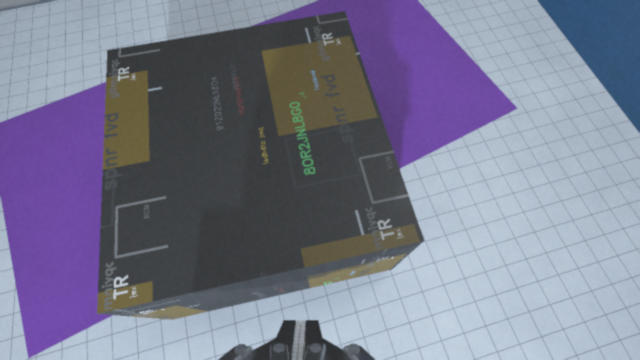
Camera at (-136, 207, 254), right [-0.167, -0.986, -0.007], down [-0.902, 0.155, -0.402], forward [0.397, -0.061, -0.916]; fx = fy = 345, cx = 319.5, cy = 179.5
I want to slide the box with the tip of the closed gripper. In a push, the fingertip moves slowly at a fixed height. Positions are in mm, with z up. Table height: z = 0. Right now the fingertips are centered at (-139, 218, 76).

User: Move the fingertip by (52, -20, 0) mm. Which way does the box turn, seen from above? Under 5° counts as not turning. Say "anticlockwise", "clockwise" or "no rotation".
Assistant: anticlockwise
